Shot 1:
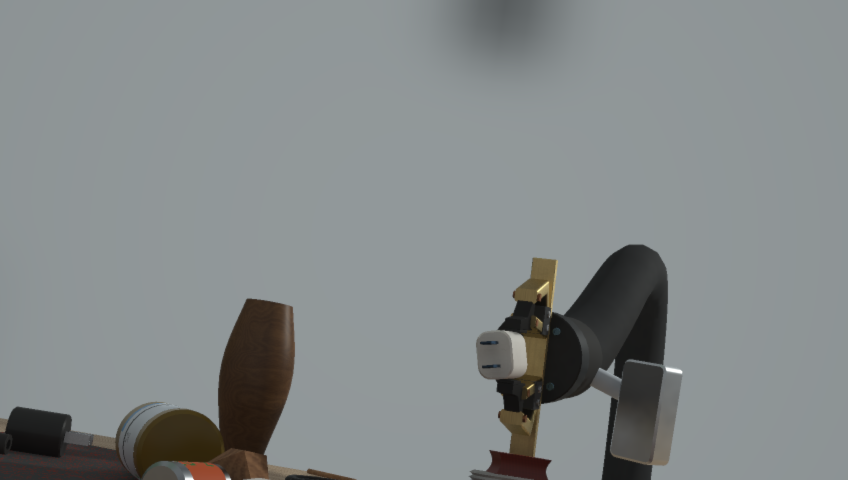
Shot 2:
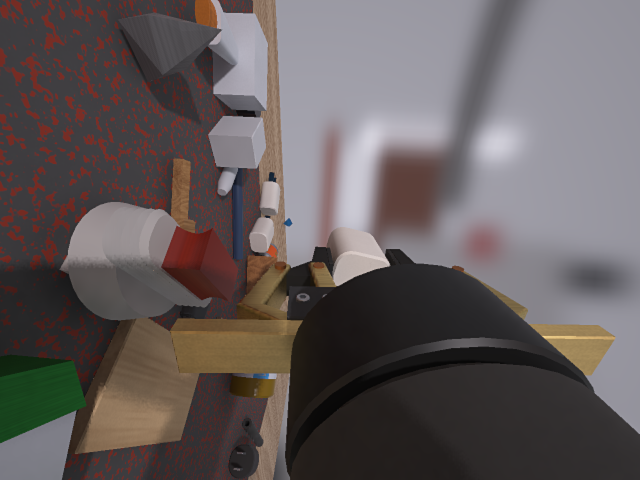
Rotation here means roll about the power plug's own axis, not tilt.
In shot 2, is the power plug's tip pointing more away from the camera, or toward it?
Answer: Away

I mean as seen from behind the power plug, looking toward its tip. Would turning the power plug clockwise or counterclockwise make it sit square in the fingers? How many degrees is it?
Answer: 12° counterclockwise

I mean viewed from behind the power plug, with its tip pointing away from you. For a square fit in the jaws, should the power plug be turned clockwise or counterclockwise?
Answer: Counterclockwise
